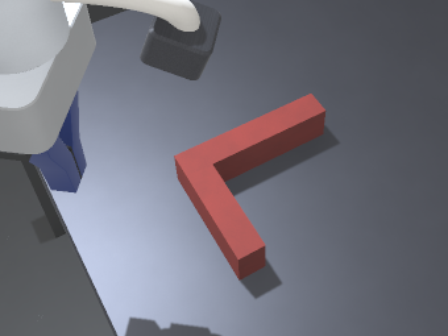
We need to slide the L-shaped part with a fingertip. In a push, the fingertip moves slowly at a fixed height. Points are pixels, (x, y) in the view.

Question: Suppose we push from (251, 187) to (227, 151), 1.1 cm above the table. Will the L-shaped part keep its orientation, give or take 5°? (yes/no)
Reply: yes
